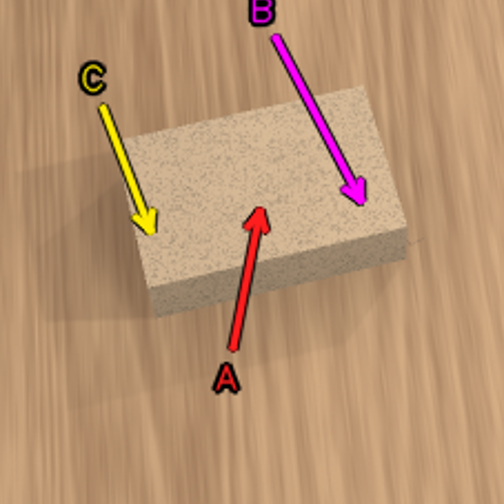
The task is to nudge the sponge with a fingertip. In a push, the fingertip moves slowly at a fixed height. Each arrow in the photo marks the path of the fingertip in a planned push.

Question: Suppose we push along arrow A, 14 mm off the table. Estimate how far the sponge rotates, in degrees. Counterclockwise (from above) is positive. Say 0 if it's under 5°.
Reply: 0
